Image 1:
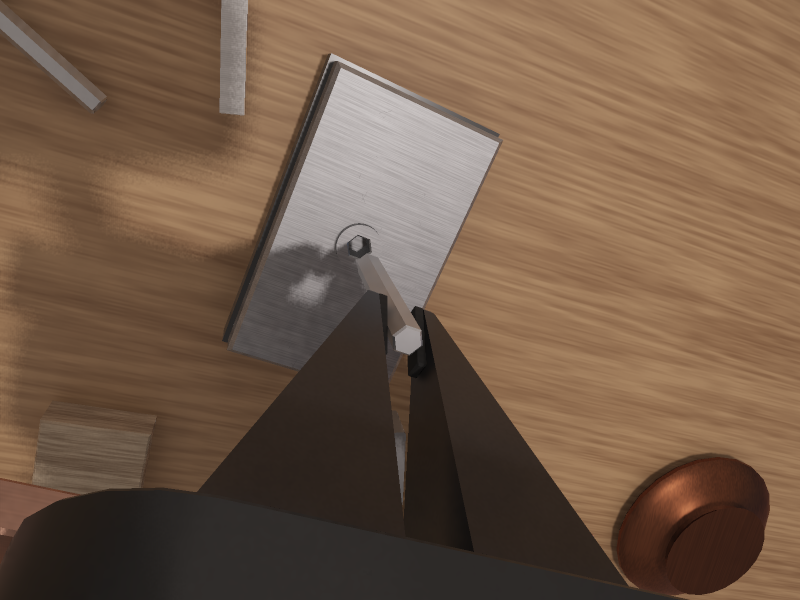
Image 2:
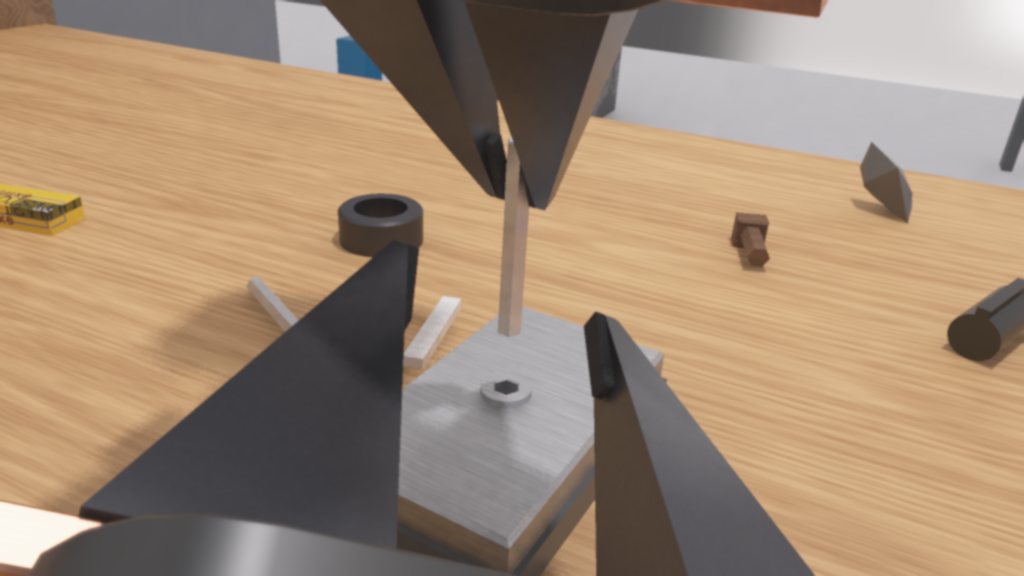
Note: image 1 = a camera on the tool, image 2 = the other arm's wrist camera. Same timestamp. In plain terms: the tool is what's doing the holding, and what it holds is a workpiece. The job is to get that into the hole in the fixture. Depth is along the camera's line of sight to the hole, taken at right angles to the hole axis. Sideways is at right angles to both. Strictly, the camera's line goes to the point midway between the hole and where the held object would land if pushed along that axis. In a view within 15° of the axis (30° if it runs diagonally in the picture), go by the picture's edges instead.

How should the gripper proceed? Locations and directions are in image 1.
It's lined up and straight, so slide it straight in.
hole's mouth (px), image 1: (359, 247)
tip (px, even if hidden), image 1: (367, 264)
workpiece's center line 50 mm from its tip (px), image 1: (405, 337)
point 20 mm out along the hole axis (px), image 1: (369, 267)
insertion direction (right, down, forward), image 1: [-0.20, -0.35, 0.91]
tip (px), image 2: (509, 331)
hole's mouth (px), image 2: (506, 386)
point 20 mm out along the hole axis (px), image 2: (509, 323)
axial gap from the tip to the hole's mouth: 18 mm
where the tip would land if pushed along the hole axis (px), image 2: (506, 386)
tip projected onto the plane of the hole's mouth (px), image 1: (359, 247)
